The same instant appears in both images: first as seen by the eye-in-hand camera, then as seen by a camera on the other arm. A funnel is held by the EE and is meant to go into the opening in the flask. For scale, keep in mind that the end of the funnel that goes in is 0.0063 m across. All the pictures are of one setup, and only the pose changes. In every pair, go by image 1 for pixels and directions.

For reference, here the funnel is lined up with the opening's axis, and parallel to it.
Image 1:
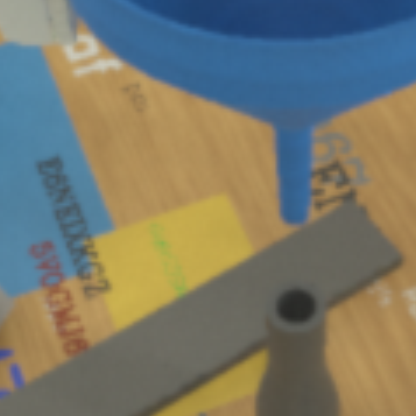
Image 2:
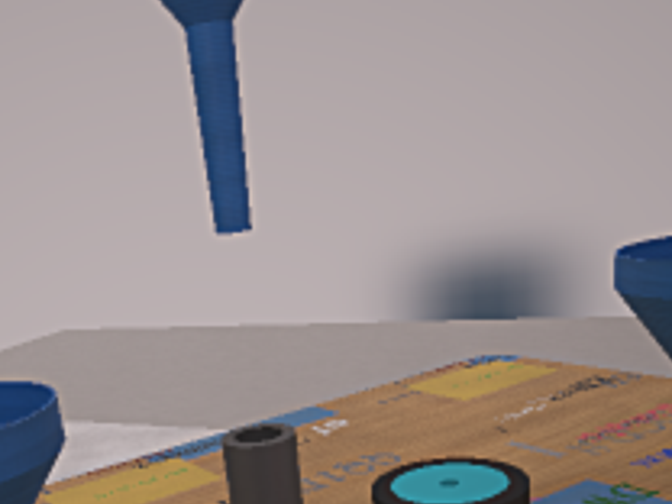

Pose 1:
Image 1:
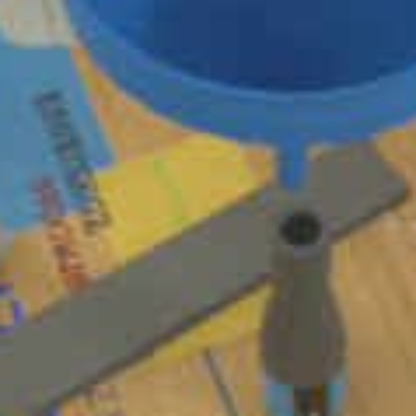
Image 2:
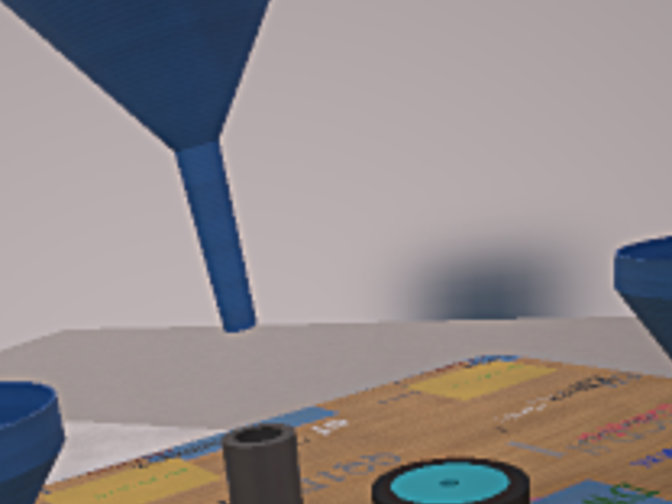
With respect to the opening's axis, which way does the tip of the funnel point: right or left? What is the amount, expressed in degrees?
1° left
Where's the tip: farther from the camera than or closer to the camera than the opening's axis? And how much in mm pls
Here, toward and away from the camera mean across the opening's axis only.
0.5 mm closer
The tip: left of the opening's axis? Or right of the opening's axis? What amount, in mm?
1.4 mm left
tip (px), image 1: (290, 179)
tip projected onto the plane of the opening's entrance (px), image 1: (292, 231)
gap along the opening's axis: 16.2 mm

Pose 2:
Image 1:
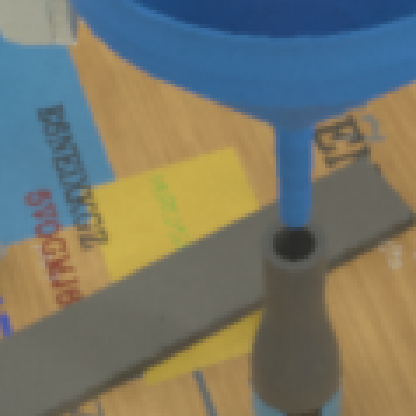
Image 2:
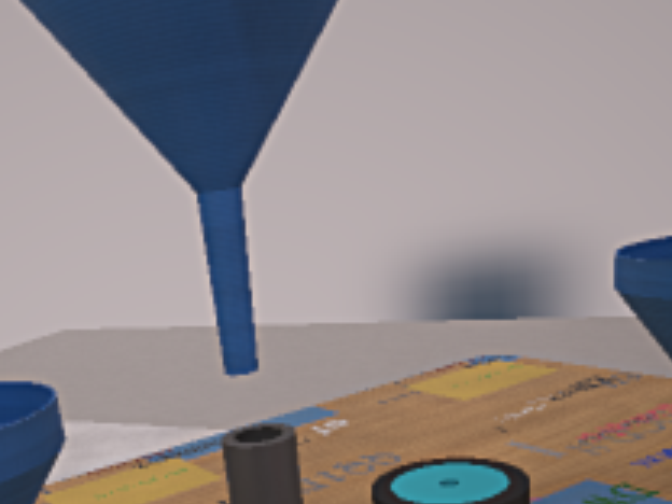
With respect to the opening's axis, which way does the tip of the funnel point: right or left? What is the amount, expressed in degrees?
0°
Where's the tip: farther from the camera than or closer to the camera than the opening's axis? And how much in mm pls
1.4 mm closer
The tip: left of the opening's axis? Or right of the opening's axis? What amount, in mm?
0.2 mm right
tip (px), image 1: (294, 215)
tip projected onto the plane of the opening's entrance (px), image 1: (295, 249)
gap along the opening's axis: 10.2 mm

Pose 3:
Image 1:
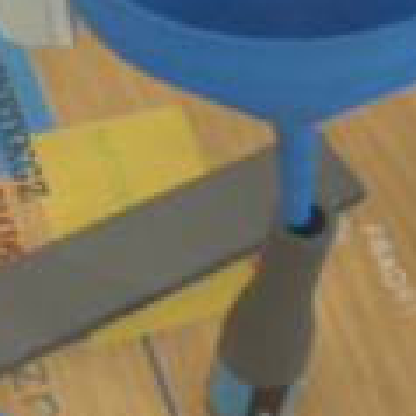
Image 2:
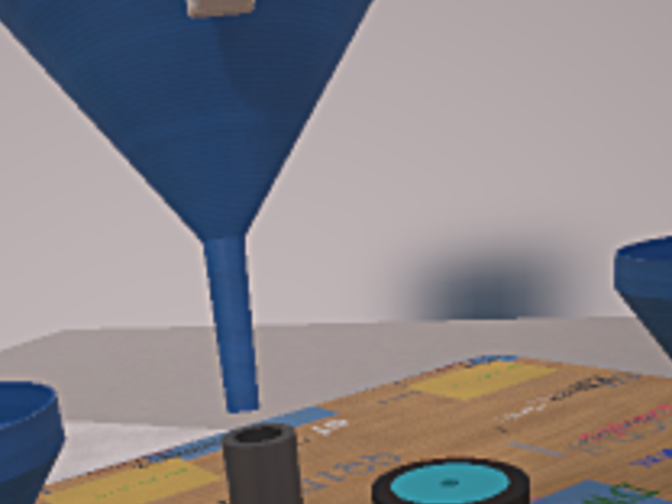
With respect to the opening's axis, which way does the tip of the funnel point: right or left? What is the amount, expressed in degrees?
10° right
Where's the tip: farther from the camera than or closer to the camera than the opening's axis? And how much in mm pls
2.1 mm closer
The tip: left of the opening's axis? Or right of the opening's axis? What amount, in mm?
1.9 mm left
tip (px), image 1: (294, 213)
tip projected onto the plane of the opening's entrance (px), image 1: (291, 224)
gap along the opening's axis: 3.4 mm

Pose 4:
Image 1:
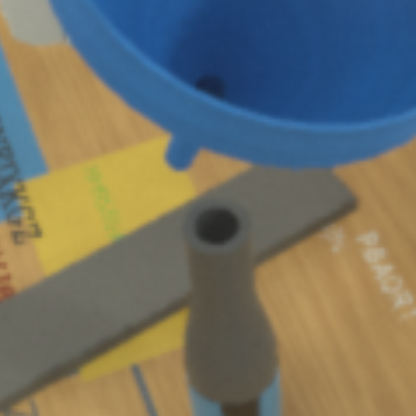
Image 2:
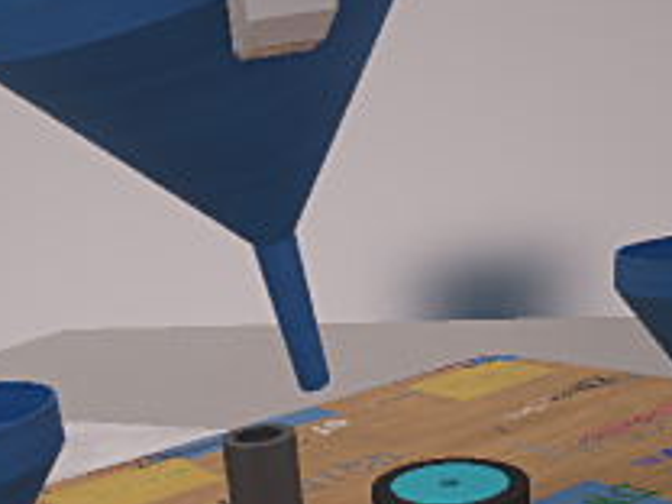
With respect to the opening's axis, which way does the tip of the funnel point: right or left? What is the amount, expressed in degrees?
15° left
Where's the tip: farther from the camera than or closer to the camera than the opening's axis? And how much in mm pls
11.7 mm farther
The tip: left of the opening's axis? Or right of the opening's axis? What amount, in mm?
5.0 mm left
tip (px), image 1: (178, 157)
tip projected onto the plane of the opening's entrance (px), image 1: (181, 175)
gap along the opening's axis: 5.0 mm

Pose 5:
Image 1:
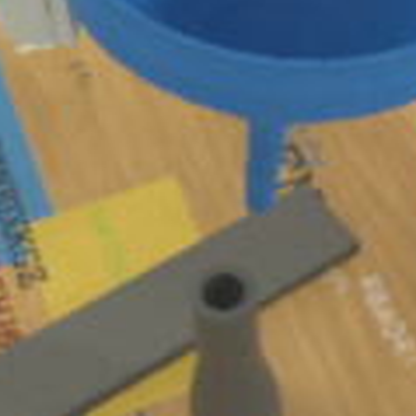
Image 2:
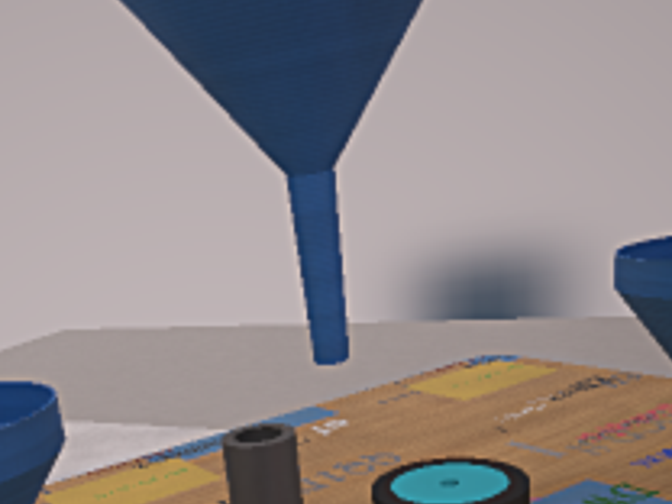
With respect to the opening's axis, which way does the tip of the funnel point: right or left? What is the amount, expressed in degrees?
5° left
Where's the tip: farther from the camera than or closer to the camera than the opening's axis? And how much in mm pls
10.4 mm farther
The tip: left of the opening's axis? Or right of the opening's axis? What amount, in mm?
7.3 mm right
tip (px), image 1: (258, 201)
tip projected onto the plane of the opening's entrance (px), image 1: (260, 238)
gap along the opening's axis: 11.1 mm
